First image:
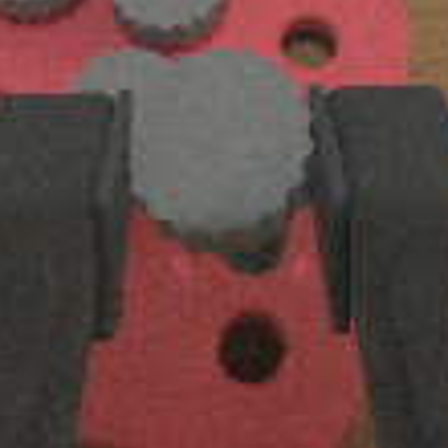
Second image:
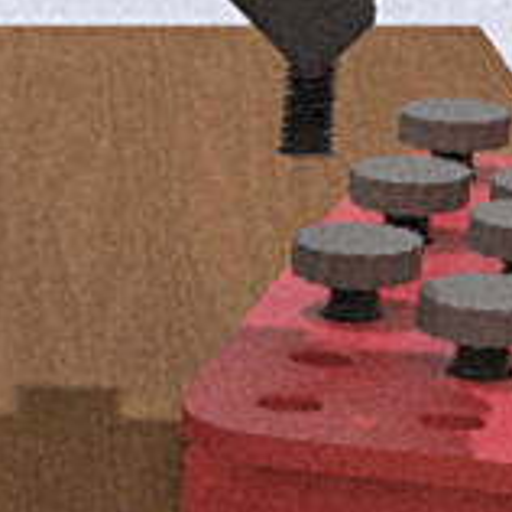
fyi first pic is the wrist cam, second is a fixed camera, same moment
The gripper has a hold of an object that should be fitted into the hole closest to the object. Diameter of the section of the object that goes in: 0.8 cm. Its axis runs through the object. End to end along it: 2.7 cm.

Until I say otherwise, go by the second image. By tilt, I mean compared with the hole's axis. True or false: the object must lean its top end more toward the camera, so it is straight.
True
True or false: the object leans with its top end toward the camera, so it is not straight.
False
